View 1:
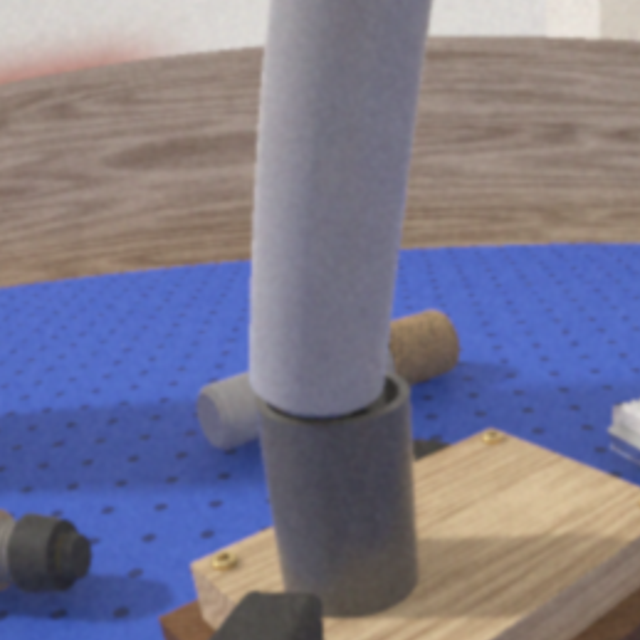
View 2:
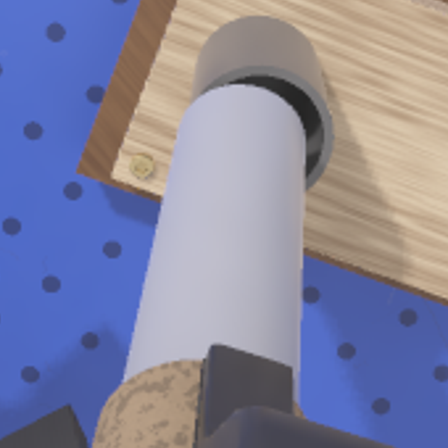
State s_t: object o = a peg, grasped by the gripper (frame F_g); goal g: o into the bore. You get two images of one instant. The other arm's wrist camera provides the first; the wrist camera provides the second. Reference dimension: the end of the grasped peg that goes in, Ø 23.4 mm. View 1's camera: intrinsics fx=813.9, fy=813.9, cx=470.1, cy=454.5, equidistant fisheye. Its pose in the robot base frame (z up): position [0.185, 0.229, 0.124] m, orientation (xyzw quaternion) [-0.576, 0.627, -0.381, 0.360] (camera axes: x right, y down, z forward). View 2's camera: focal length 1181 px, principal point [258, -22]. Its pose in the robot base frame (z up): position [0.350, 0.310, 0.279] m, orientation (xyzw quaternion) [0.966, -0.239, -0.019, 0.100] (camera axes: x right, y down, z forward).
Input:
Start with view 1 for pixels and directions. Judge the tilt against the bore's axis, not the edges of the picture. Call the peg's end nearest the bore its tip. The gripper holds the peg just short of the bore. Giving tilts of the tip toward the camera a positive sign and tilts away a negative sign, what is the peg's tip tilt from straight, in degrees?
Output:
-9.6°
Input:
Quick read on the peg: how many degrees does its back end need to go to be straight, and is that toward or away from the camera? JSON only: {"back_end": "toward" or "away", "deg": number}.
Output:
{"back_end": "away", "deg": 9.6}
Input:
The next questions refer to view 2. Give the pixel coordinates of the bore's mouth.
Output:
[259, 137]
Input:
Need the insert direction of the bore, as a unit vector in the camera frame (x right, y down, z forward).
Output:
[-0.01, -0.20, 0.98]
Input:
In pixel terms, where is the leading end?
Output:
[242, 135]
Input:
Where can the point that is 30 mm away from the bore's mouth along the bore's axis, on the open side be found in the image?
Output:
[262, 199]
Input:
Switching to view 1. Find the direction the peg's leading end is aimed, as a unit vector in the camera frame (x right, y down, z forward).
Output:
[-0.15, 0.81, 0.56]
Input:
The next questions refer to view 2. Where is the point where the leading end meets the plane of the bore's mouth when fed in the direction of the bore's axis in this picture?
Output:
[242, 131]
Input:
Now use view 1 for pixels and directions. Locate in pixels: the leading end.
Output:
[316, 387]
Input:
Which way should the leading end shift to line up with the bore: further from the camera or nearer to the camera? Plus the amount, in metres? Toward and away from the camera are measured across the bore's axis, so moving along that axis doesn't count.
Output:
0.0021 m further
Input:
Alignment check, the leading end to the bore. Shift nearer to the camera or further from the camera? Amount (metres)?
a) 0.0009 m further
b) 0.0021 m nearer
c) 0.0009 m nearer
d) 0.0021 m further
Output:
d
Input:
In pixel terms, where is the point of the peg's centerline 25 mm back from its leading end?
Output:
[325, 253]
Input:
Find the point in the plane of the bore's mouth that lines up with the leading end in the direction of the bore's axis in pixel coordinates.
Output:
[317, 399]
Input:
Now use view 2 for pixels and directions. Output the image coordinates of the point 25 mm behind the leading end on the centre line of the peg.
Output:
[232, 214]
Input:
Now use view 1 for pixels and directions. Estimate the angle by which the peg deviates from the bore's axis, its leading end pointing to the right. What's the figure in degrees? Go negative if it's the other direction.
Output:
-7.6
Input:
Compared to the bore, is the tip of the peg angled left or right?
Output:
Left.
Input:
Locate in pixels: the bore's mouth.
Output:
[332, 393]
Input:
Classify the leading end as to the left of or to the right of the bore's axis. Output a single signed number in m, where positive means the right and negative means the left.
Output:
-0.0028
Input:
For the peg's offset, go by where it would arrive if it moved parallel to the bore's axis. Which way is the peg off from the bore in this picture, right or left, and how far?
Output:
Left, 2.8 mm
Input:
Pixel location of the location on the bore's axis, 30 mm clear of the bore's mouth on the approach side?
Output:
[319, 226]
